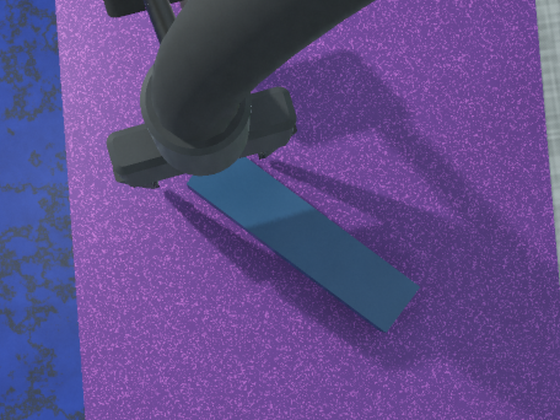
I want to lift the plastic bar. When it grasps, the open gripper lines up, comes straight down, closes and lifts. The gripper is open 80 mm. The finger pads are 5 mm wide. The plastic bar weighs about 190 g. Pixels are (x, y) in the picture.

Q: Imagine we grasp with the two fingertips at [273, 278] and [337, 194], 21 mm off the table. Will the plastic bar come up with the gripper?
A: Yes.
